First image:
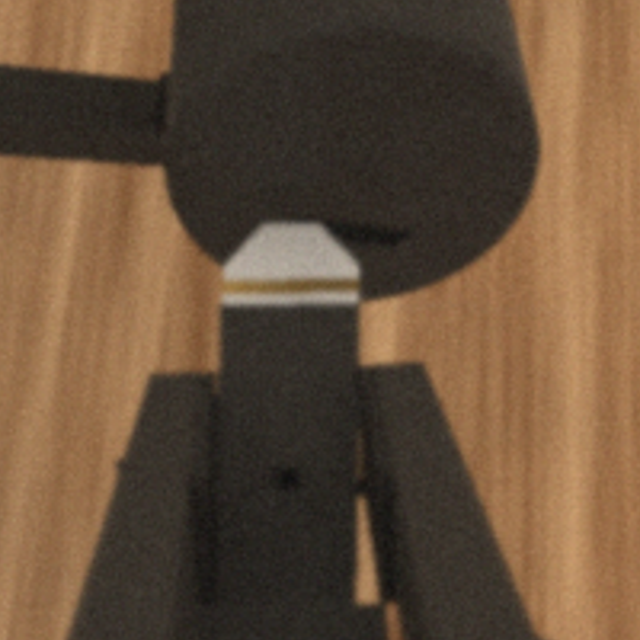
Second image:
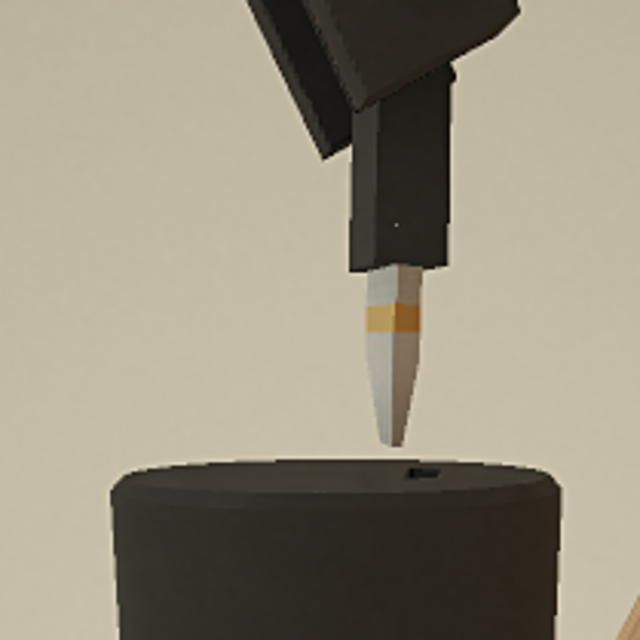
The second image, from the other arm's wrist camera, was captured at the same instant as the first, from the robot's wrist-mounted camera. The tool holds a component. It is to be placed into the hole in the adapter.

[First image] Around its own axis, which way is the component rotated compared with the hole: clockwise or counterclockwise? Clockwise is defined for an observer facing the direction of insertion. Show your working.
Across its tip, its midline runs from (265, 227) to (317, 227)
Matched to the hole, that would run from (265, 223) to (317, 231)
So it's rolled about 12° counterclockwise
Final answer: Counterclockwise
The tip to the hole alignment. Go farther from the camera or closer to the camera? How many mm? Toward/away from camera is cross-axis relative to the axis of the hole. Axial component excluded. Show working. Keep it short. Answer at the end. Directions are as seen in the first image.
The first image: tip at (291, 227), hole at (349, 234)
The second image: tip at (391, 444), hole at (423, 472)
Let g be the gap along the axis, d the offset away from the first image's camera, and s the offset to the right in the first image
s ≈ -6.7 mm
In the first image it looks -1.3 mm out along the axis: 0.69 g + 0.72 d + 0.02 s = -1.3
In the second image it looks 2.4 mm out along the axis: 1.0 g + 0.02 d + 0.07 s = 2.4
Solving: g = 3.0 mm, d = -4.5 mm
Final answer: 4.5 mm farther
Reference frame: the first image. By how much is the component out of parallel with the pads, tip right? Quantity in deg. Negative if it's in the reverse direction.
2
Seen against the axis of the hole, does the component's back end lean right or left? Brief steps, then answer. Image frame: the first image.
Tip at (291, 227)
50 mm back along its center line: (287, 619)
If it were straight, that would be at (304, 615)
The difference has a component of 17.3 px left
At about 11.24 px/mm, that's 17.3 / 11.24 = 1.5 mm
Its back end leans asin(1.5 / 50) = 2° that way, so its tip points right
Final answer: Left
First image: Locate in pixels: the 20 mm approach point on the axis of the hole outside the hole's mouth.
(359, 363)
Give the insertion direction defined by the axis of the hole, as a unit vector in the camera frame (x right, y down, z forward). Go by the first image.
[-0.02, -0.77, 0.64]
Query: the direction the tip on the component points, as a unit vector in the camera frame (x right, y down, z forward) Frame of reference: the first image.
[0.01, -0.77, 0.63]
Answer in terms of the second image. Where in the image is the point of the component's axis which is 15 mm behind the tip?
(395, 262)
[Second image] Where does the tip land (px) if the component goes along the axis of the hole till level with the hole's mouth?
(391, 478)
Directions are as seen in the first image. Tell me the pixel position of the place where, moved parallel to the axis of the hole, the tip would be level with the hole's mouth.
(290, 209)
